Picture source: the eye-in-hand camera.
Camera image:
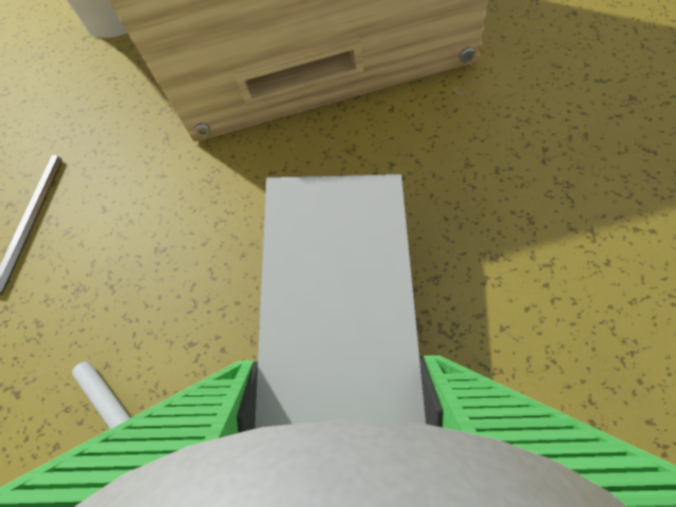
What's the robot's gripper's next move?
Tilt the held part's back end 13° right and 5° closer to the camera, pivoting on its tip. Roll it 7° counterclockwise, as seen from its back end. Shift the held part 1 mm farther from the camera. Then push it straight in.
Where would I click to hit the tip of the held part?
(334, 183)
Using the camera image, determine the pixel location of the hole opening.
(301, 74)
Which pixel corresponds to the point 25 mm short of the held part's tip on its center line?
(336, 267)
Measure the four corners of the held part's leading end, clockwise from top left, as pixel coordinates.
(266, 177), (400, 174), (398, 188), (270, 191)
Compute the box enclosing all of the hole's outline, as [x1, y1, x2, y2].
[244, 49, 356, 98]
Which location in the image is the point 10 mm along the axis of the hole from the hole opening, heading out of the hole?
(307, 94)
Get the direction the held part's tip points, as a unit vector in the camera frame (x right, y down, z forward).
[-0.03, -0.91, 0.41]
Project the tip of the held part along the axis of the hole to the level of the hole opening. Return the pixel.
(300, 71)
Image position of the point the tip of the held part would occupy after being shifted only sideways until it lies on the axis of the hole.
(334, 185)
